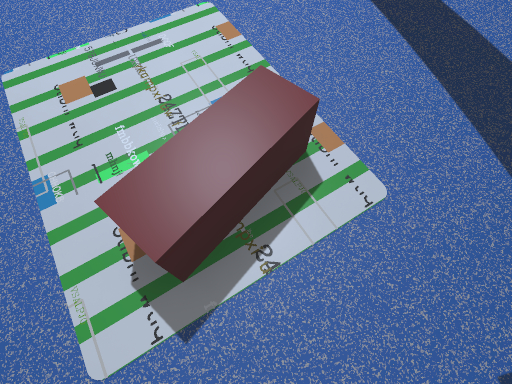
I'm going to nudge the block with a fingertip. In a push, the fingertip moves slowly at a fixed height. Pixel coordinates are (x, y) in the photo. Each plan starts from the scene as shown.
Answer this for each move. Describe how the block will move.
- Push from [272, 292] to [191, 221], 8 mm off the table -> It slides, and turns clockwise by about 40° (seen from above).
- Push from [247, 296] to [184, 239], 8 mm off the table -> It slides, and turns clockwise by about 35° (seen from above).
